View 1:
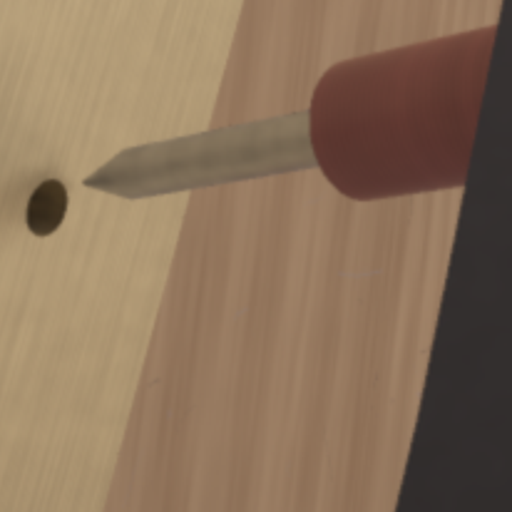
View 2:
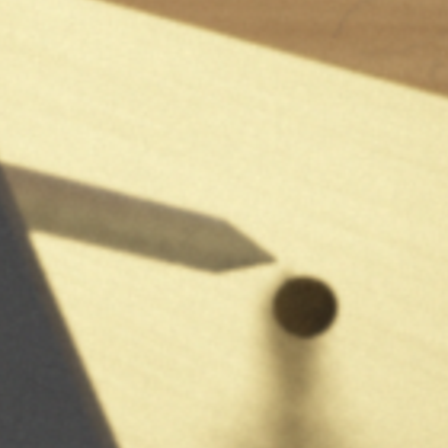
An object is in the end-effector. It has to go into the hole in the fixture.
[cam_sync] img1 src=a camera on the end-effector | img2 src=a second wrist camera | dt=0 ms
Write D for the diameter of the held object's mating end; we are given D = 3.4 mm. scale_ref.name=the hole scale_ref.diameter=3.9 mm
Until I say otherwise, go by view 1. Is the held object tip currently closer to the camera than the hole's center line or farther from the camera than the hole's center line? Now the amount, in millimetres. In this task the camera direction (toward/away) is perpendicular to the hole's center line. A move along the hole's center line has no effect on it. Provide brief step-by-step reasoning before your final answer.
View 1: tip at (85, 182), hole at (47, 207)
View 2: tip at (274, 260), hole at (305, 306)
Let g be the gap along the axis, d the offset away from view 1's camera, and s the offset downward in view 1
s ≈ -2.2 mm
In view 1 it looks 2.0 mm out along the axis: 0.74 g + 0.68 d + 0.01 s = 2.0
In view 2 it looks -0.9 mm across the axis (down is positive): -0.94 d - 0.34 s = -0.9
Solving: g = 1.1 mm, d = 1.8 mm
=> 1.8 mm farther
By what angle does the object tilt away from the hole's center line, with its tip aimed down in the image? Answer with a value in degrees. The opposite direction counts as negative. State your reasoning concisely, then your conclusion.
Tip at (85, 182)
30 mm back along its center line: (408, 119)
If it were straight, that would be at (468, 268)
The difference has a component of 125.9 px up in the image
At about 17.89 px/mm, that's 125.9 / 17.89 = 7.0 mm
Its tail end leans asin(7.0 / 30) = 13° that way, so its tip points down in the image
=> 13
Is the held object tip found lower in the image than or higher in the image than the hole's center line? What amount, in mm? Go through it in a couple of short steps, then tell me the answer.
Tip at (85, 182), hole at (47, 207)
Gap along the axis ≈ 1.1 mm
Pushed straight in, it lands at (73, 179)
Its miss has a component of 33.3 px up in the image
Scale that way ≈ 15.27 px/mm
Offset = 33.3 / 15.27 = 2.2 mm
=> 2.2 mm higher
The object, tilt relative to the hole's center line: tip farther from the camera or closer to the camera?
farther
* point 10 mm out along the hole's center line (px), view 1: (161, 235)
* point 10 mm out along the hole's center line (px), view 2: (240, 250)
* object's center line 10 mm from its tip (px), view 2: (157, 231)
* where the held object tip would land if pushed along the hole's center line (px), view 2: (281, 266)
